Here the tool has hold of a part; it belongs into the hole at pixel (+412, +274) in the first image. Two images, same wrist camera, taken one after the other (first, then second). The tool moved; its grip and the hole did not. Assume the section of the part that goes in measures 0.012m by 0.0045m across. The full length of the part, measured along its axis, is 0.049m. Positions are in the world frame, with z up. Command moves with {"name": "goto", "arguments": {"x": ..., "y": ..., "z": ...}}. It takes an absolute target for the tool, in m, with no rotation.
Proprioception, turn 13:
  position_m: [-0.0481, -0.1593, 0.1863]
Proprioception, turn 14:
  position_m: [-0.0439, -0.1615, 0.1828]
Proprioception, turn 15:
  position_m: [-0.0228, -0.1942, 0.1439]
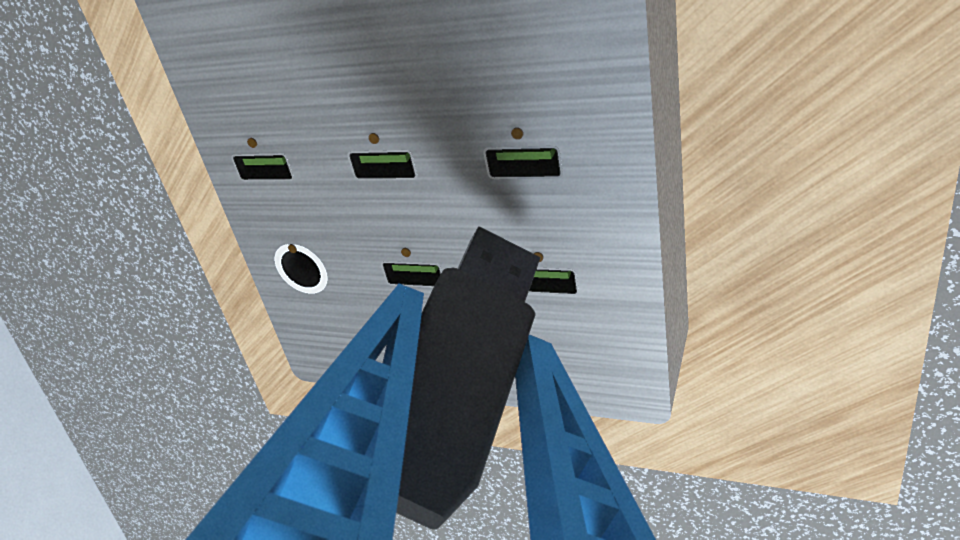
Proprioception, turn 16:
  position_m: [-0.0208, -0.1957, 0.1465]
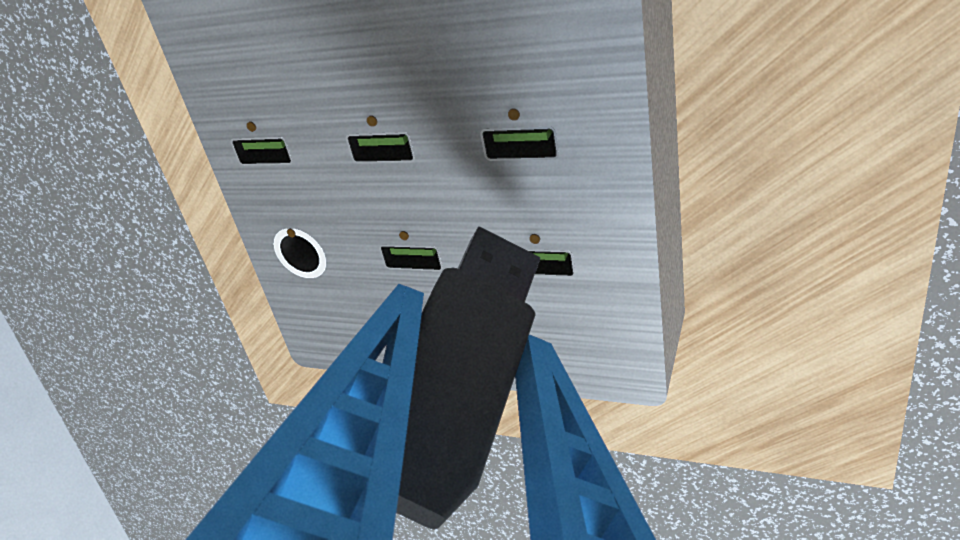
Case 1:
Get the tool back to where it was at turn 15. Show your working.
Now at [-0.0208, -0.1957, 0.1465]
Move by [-0.0020, 0.0015, -0.0026]
x: -0.0208 - 0.0020 = -0.0228
y: -0.1957 + 0.0015 = -0.1942
z: 0.1465 - 0.0026 = 0.1439
Final answer: {"name": "goto", "arguments": {"x": -0.0228, "y": -0.1942, "z": 0.1439}}
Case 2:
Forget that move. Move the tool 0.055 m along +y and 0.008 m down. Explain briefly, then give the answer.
Now at [-0.0208, -0.1957, 0.1465]
Move by [0.0000, 0.0550, -0.0080]
x: -0.0208 + 0.0000 = -0.0208
y: -0.1957 + 0.0550 = -0.1407
z: 0.1465 - 0.0080 = 0.1385
Final answer: {"name": "goto", "arguments": {"x": -0.0208, "y": -0.1407, "z": 0.1385}}
